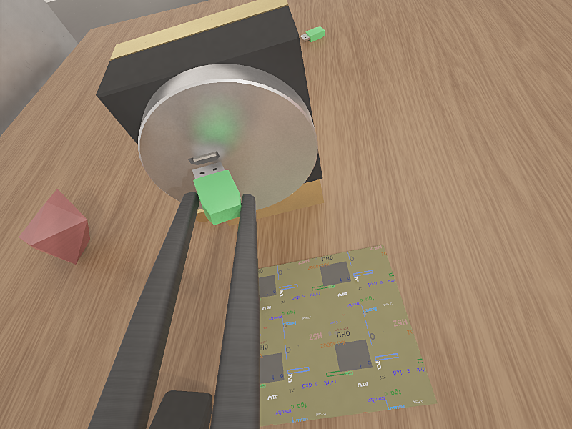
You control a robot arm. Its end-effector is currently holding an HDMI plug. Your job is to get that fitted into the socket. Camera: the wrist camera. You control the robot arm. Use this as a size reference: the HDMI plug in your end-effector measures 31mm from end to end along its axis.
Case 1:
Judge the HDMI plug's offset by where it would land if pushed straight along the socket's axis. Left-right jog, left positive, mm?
1.4 mm
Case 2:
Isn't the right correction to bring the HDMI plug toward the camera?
Yes
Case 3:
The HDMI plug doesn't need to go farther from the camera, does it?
No, it doesn't.
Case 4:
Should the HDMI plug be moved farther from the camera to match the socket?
No
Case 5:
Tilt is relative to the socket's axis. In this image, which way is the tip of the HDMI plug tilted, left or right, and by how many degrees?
Left, 16 degrees
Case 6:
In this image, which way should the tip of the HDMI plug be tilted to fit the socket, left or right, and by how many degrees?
Right, 16 degrees
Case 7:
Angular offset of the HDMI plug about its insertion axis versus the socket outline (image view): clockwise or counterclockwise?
clockwise
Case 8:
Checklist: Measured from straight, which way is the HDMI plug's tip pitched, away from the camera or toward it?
The tip is pitched 7° away from the camera.
